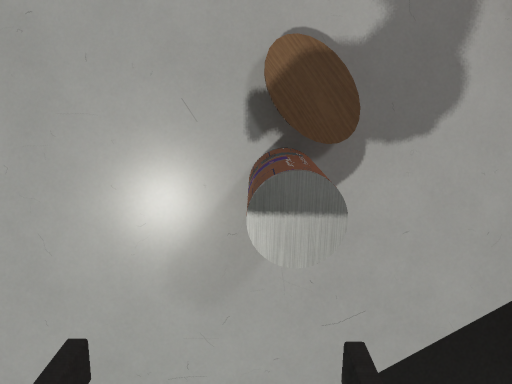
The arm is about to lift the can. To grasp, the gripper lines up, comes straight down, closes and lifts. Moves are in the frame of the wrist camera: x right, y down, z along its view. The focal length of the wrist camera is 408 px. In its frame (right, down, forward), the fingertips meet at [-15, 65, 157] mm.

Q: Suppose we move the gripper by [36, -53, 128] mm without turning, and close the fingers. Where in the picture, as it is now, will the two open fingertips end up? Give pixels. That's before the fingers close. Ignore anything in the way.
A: [216, 207] and [355, 209]

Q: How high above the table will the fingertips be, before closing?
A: 100 mm

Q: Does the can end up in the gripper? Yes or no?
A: Yes
